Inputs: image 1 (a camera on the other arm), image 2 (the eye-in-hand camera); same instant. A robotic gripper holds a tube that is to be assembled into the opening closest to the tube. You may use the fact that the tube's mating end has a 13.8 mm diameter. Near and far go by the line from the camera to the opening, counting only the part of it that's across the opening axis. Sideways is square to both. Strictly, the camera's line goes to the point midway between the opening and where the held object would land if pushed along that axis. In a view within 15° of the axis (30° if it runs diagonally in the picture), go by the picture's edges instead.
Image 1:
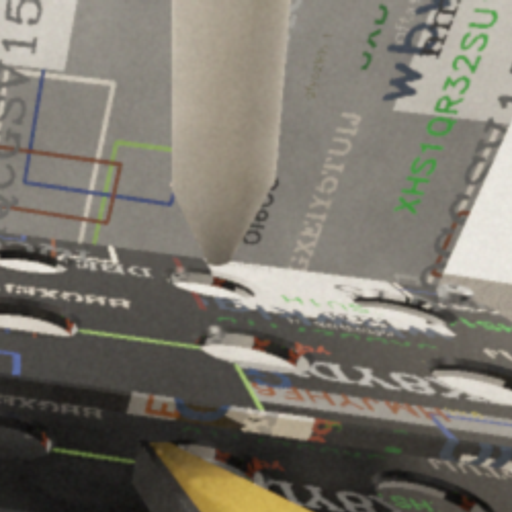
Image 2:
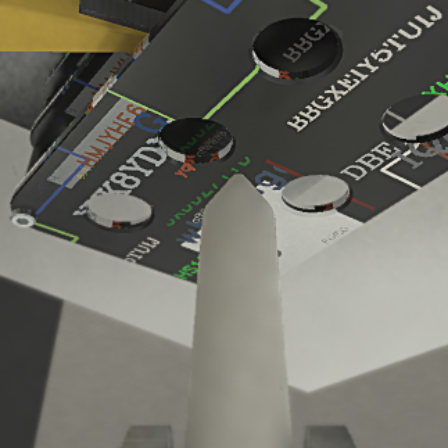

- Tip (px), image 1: (218, 260)
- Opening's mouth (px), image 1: (253, 348)
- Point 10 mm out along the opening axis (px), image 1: (275, 284)
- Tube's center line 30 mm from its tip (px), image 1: (228, 50)
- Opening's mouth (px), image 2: (195, 144)
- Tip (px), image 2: (238, 180)
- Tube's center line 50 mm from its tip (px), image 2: (238, 397)
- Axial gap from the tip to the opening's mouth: 11 mm
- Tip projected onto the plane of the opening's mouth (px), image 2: (238, 139)
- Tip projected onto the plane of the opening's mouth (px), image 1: (198, 326)
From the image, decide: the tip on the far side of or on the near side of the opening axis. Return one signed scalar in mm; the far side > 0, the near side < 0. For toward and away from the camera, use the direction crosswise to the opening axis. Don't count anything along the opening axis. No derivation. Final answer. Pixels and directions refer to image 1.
5
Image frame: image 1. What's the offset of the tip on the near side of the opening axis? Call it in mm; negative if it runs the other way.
-5
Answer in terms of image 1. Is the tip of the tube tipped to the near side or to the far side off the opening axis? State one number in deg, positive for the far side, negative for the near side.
16
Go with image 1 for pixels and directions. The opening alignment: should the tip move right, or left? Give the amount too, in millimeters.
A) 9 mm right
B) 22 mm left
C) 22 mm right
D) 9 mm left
A
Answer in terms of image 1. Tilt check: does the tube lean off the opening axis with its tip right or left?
Right
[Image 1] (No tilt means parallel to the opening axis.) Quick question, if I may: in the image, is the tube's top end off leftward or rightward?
It is off 12° leftward.
